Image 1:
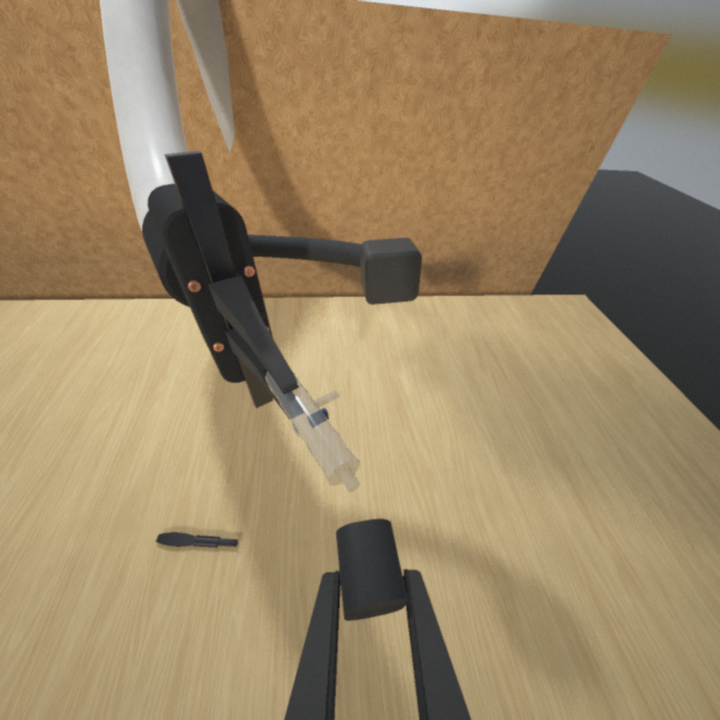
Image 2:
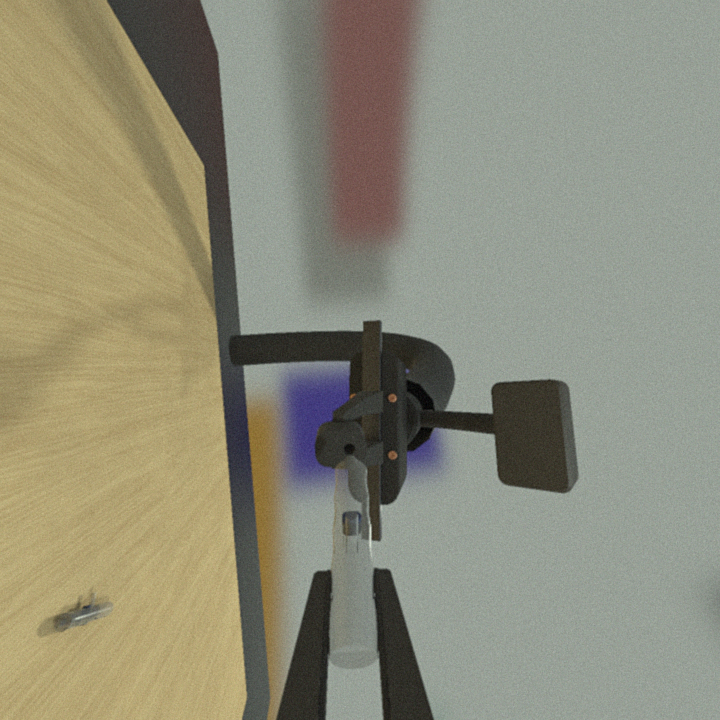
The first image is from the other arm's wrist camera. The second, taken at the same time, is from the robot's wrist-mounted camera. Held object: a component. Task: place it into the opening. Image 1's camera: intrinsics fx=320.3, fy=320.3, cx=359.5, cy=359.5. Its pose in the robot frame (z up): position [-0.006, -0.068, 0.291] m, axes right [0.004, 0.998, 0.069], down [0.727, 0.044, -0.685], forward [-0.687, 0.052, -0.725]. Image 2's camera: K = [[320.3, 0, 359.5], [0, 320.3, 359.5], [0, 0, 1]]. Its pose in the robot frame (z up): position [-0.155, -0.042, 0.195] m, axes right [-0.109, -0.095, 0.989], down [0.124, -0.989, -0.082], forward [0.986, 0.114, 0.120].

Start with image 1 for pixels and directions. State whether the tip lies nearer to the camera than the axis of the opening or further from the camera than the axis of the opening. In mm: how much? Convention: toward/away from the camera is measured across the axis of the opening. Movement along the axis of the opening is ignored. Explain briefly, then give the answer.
Image 1: tip at (354, 487), opening at (362, 529)
Image 2: tip at (350, 459), opening at (349, 449)
Let g be the gap along the axis, d the offset away from image 1's camera, and s the offset to the right in image 1
s ≈ -0.3 mm
In image 1 it looks 10.5 mm out along the axis: 0.96 g - 0.29 d = 10.5
In image 2 it looks 0.0 mm across the axis (right is positive): -0.98 d + 0.18 s = 0.0
Solving: g = 10.9 mm, d = -0.1 mm
Final answer: nearer, 0.1 mm
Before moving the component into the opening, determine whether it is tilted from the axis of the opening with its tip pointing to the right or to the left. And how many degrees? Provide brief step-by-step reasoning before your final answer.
Tip at (354, 487)
30 mm back along its center line: (306, 415)
If it were straight, that would be at (341, 402)
The difference has a component of 37.2 px to the left
At about 2.98 px/mm, that's 37.2 / 2.98 = 12.5 mm
Its rear end leans asin(12.5 / 30) = 25° that way, so its tip points to the right
Final answer: right, 25°
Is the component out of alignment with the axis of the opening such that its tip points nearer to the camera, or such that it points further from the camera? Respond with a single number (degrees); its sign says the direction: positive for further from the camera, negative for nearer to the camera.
-1
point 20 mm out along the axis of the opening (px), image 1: (351, 457)
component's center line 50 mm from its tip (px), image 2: (353, 634)
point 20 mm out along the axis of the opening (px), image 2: (352, 468)
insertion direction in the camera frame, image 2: [-0.08, -0.03, 1.00]
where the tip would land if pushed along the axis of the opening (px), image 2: (349, 449)
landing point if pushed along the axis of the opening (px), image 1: (361, 530)
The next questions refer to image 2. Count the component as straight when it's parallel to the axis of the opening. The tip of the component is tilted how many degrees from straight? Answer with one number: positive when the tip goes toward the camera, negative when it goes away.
+24°
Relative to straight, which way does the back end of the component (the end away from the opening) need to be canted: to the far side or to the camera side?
Camera side
